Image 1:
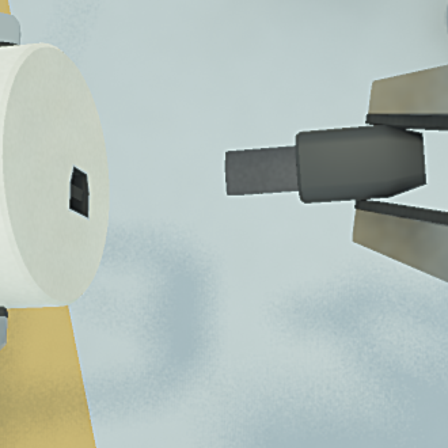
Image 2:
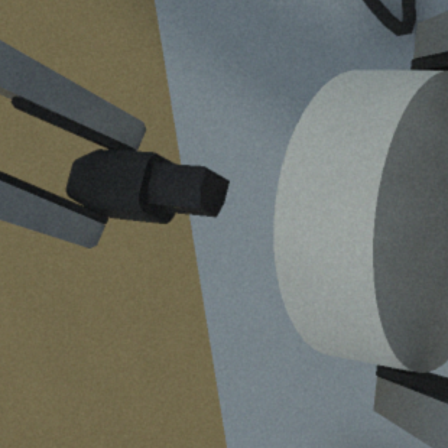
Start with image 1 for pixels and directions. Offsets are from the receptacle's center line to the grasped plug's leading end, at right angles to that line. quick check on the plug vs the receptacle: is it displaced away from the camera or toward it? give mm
toward the camera, 5.0 mm
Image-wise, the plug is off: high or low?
High
